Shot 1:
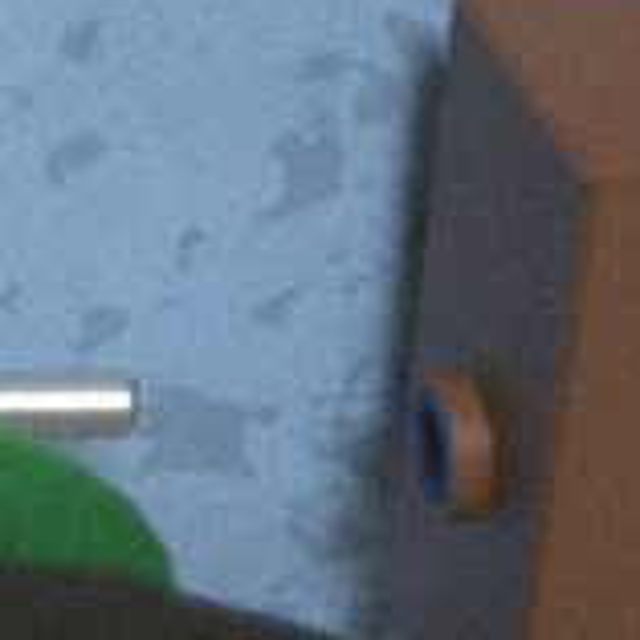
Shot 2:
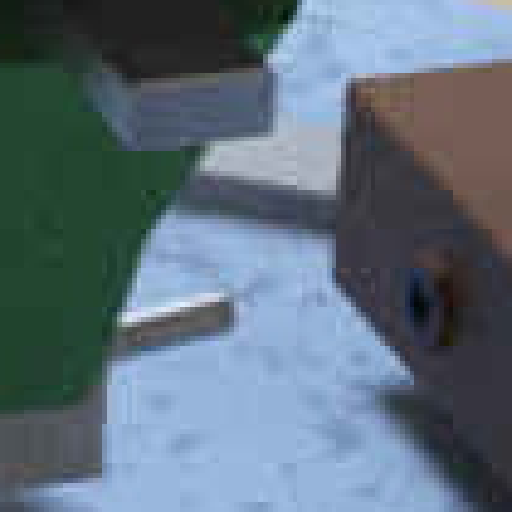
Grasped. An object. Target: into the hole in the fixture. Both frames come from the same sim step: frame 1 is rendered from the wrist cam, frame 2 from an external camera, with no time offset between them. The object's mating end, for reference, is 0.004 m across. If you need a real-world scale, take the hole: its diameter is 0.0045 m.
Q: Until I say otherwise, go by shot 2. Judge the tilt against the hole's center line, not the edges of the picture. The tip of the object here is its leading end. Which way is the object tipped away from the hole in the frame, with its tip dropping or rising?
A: rising
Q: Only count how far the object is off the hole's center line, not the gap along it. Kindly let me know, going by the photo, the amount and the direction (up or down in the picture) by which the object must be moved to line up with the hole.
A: Down, 2 mm
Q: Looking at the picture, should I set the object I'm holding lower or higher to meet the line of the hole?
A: lower
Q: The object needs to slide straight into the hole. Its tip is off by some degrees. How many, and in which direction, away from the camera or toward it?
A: 3 degrees, toward the camera.
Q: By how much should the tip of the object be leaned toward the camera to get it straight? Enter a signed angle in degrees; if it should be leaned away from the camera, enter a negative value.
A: -3°
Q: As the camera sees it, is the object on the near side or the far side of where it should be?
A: the far side
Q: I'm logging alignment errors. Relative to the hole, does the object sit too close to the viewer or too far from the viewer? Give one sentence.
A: It sits too far from the viewer.
